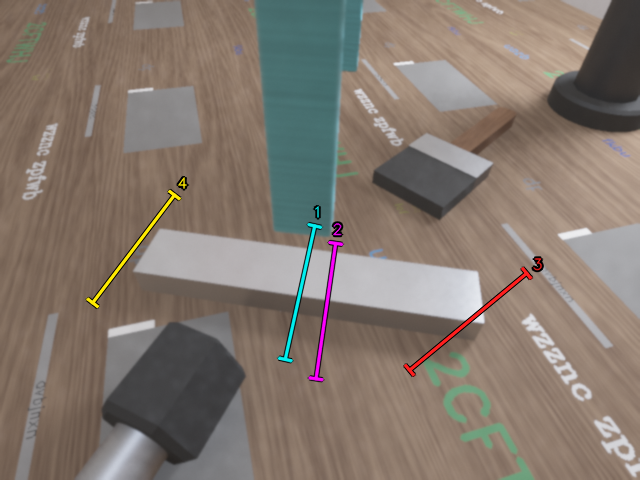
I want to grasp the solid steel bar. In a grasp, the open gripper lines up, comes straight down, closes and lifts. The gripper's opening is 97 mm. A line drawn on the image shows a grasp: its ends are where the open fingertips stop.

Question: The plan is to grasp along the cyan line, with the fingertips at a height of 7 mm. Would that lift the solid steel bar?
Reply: Yes.
